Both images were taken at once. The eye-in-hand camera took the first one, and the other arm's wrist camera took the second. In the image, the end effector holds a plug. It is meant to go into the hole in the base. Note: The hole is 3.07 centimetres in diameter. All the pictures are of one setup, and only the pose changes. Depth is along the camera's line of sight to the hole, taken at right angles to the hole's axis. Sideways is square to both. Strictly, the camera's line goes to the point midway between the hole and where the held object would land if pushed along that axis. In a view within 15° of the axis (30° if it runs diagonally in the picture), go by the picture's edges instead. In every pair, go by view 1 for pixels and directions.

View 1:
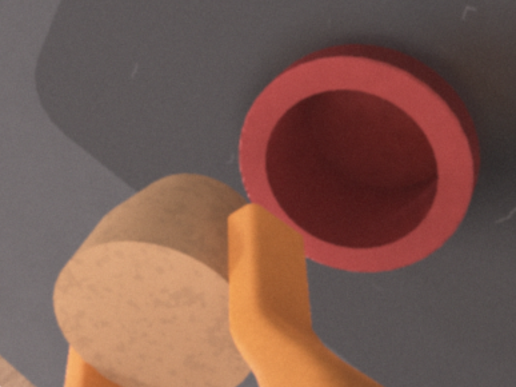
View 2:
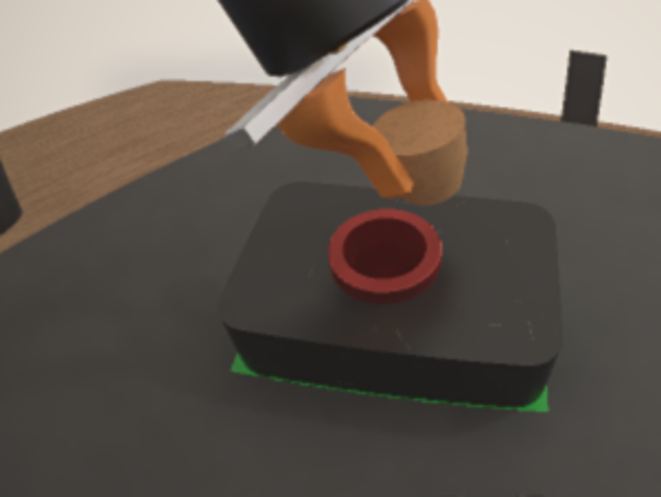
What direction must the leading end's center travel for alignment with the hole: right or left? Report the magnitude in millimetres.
Right, 15 mm
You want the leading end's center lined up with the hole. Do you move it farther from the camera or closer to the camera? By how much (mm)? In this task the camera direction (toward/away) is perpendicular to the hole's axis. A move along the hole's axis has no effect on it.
Closer, 17 mm
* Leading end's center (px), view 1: (196, 229)
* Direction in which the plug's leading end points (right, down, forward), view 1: [0.28, -0.60, 0.75]
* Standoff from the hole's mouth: 17 mm

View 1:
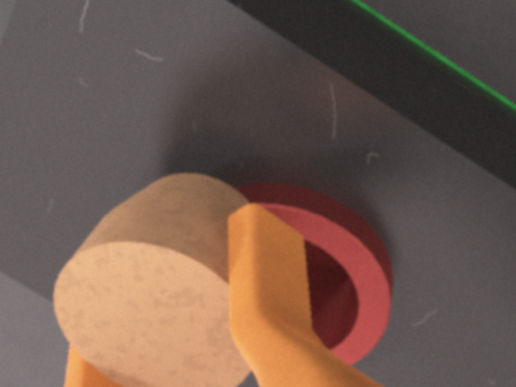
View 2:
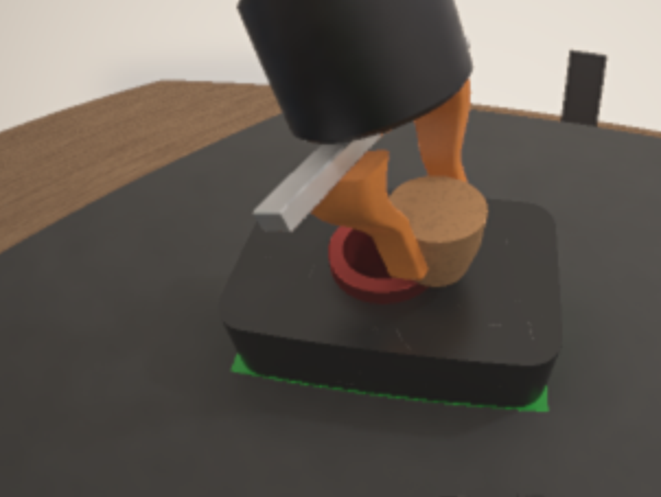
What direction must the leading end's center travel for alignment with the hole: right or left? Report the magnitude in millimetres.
Right, 17 mm
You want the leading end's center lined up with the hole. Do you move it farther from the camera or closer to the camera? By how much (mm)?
Farther, 10 mm
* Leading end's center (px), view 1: (197, 229)
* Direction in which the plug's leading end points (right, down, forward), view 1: [0.29, -0.61, 0.74]
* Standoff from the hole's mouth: 1 mm

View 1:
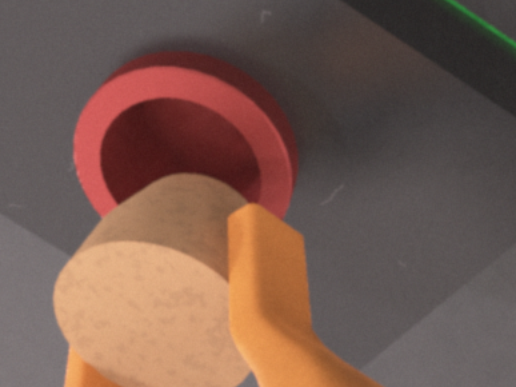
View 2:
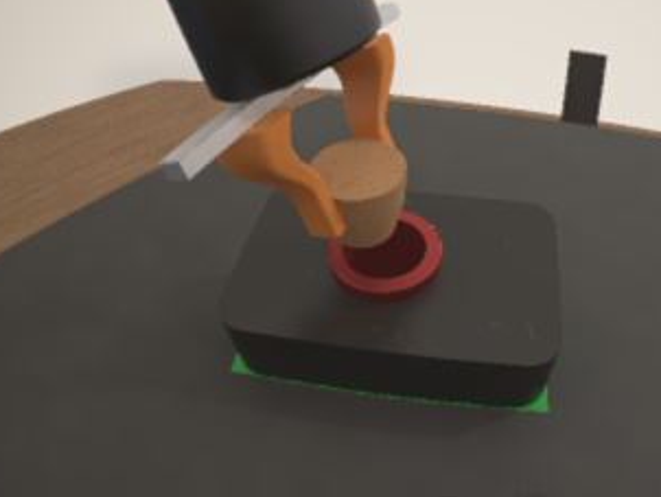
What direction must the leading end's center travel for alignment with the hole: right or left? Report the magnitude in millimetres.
Left, 7 mm
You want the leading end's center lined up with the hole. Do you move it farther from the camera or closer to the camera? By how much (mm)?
Closer, 2 mm
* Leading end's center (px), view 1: (196, 229)
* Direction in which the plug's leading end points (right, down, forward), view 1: [0.28, -0.60, 0.75]
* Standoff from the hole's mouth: 9 mm

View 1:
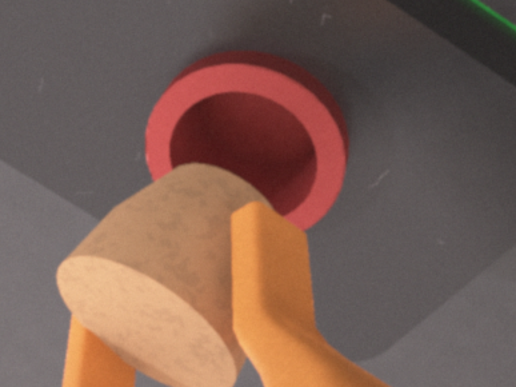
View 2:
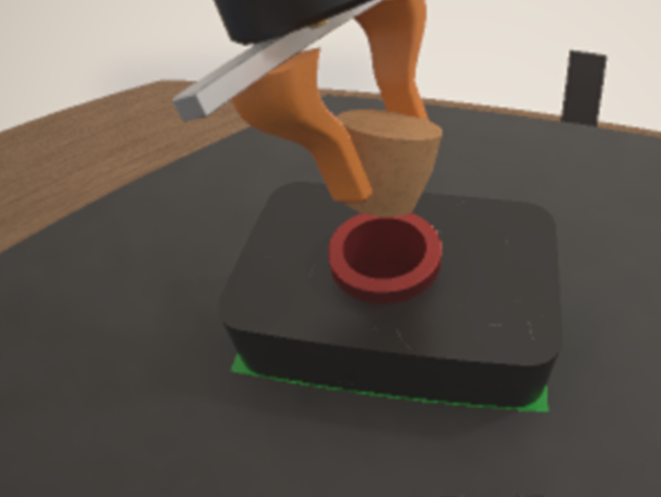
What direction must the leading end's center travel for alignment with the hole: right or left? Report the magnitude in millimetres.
Left, 1 mm
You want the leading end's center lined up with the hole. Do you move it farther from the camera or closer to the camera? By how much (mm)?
Farther, 6 mm
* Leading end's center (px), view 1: (222, 215)
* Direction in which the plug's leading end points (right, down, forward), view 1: [0.51, -0.71, 0.49]
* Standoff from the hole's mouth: 27 mm

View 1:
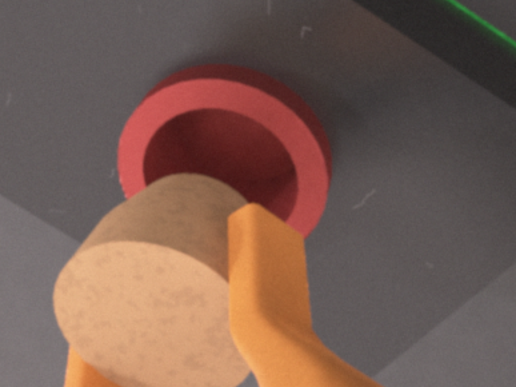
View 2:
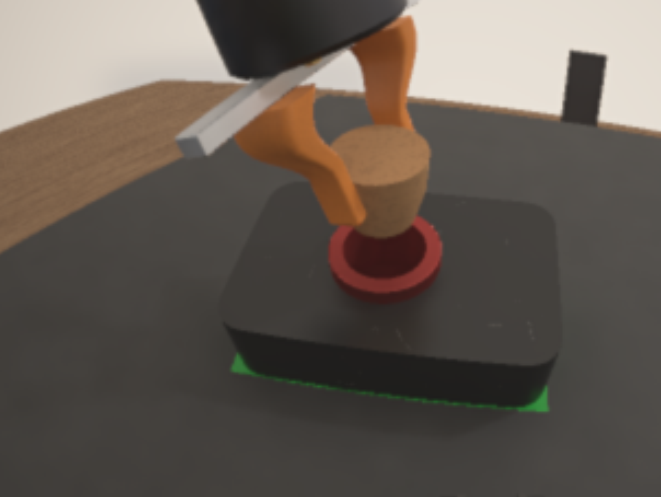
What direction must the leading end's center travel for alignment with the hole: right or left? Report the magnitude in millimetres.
0 mm
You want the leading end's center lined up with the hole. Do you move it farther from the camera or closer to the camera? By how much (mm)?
0 mm
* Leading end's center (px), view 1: (196, 229)
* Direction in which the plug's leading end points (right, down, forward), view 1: [0.28, -0.60, 0.75]
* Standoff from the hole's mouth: 16 mm

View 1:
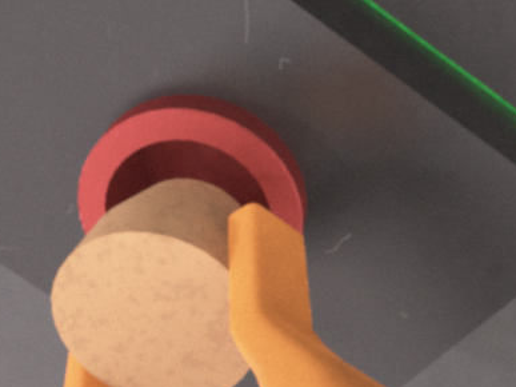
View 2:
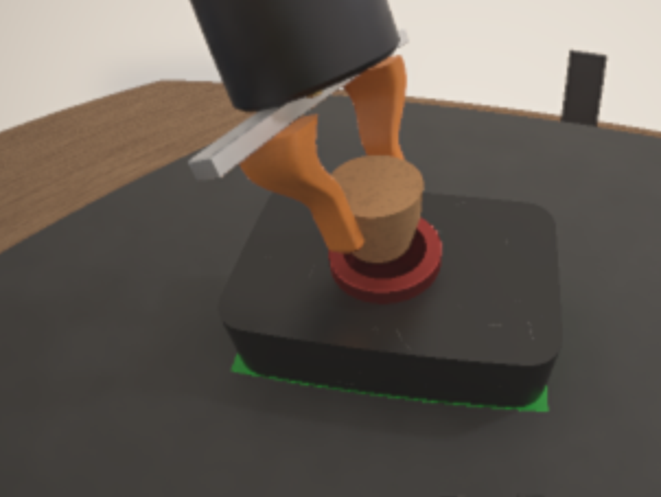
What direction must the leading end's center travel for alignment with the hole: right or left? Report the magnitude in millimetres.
Left, 2 mm
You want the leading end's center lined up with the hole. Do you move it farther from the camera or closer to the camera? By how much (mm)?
Closer, 1 mm
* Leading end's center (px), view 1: (189, 236)
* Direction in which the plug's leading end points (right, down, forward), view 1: [0.24, -0.53, 0.81]
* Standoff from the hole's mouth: 3 mm
